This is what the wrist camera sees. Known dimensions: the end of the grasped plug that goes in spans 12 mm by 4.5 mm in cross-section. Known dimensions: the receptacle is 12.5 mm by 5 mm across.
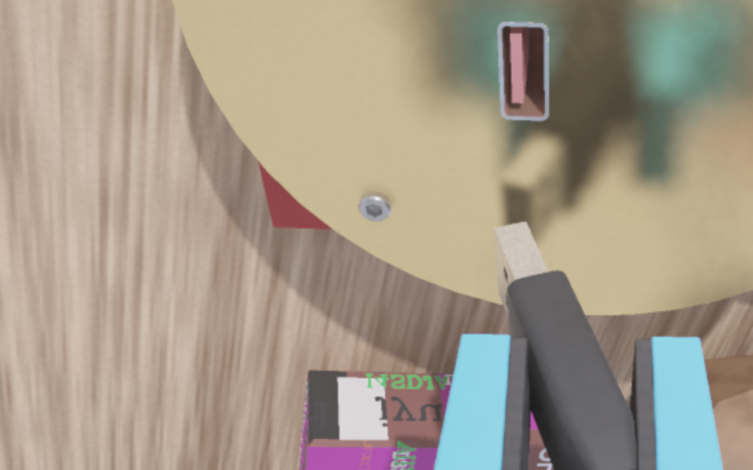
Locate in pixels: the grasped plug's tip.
[511, 257]
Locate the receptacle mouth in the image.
[523, 72]
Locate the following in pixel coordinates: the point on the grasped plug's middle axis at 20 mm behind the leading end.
[556, 362]
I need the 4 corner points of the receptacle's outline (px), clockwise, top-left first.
[501, 25], [544, 27], [544, 117], [504, 115]
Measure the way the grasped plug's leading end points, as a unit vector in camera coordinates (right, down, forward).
[-0.33, -0.66, 0.67]
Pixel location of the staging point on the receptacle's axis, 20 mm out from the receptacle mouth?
[511, 173]
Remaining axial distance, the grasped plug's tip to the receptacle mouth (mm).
4.2 mm
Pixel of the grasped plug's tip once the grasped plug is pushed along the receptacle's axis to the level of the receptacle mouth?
[514, 237]
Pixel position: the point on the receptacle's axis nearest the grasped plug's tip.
[521, 92]
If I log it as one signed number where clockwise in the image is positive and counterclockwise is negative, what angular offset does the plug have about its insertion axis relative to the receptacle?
-2°
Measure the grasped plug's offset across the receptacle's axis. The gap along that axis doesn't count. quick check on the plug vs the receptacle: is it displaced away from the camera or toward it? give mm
away from the camera, 26.1 mm
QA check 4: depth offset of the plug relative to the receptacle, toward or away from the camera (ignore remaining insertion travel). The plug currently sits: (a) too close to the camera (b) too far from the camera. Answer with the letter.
b
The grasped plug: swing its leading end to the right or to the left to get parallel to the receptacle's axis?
Right
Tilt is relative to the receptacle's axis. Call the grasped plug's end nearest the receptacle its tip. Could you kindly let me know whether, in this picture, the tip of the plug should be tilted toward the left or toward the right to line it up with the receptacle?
The tip should be tilted toward the right.
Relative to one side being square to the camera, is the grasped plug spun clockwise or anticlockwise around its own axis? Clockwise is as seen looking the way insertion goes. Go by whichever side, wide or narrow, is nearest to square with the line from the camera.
Clockwise
